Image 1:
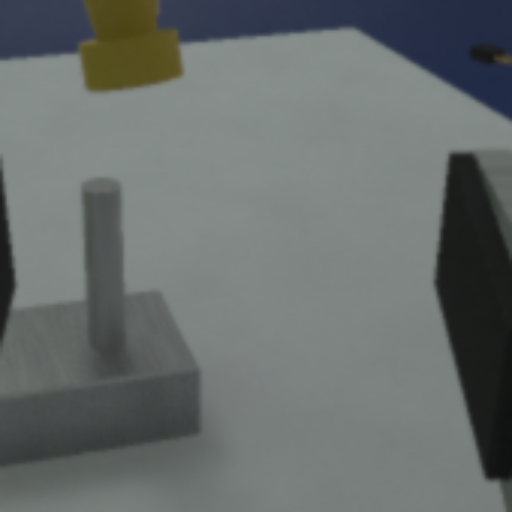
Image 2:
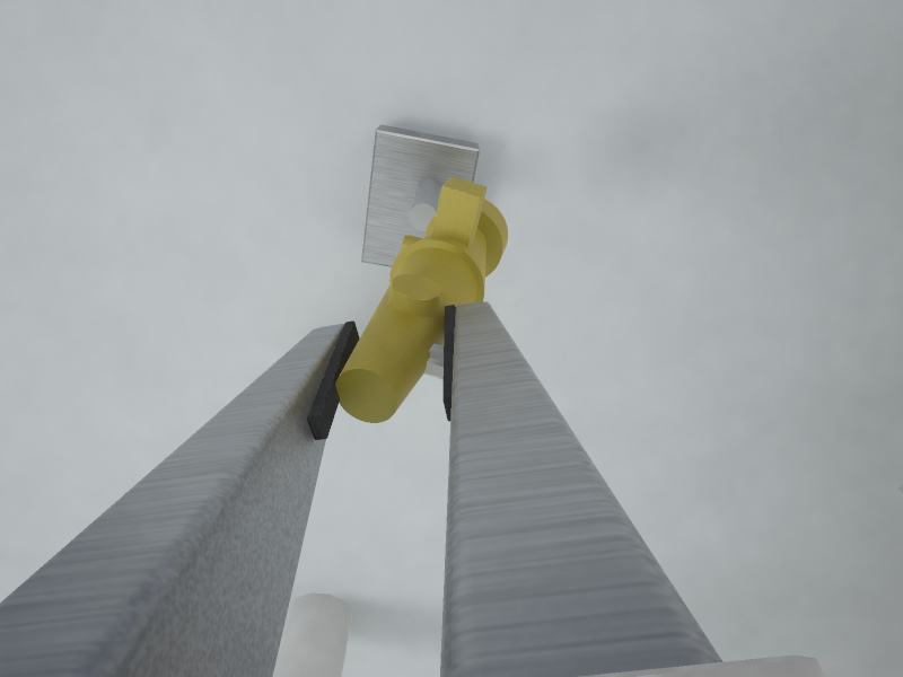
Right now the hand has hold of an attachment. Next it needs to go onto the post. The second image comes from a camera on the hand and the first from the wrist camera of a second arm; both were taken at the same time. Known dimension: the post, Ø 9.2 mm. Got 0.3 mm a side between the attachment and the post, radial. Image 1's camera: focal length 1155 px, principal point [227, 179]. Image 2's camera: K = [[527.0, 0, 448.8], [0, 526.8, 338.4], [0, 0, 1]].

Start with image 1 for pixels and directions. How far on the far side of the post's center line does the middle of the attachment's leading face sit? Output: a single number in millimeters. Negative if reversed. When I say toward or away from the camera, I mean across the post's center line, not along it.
-13
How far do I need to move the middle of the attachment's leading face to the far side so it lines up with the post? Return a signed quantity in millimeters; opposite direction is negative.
13
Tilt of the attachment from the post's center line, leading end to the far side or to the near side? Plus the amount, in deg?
12° to the near side
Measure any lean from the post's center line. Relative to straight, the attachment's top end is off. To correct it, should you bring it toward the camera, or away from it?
toward
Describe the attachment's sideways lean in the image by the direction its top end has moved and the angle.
Left, 8°
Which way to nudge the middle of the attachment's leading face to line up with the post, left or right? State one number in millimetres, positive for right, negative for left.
-8
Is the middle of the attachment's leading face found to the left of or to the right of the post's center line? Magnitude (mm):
8 mm right
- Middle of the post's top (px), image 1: [101, 185]
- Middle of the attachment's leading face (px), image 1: [134, 82]
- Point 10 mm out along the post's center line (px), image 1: [99, 145]
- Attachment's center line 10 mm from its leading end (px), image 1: [127, 35]
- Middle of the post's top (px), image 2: [423, 217]
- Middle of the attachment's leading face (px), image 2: [470, 233]
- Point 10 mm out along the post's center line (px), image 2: [421, 225]
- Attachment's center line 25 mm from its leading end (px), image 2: [448, 267]
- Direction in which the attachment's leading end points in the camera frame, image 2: [0.24, -0.49, 0.83]
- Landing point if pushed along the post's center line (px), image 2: [467, 208]
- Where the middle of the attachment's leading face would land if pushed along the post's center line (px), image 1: [137, 206]
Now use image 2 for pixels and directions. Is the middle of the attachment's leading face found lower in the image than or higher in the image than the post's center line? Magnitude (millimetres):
3 mm higher
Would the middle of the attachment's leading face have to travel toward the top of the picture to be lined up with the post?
No
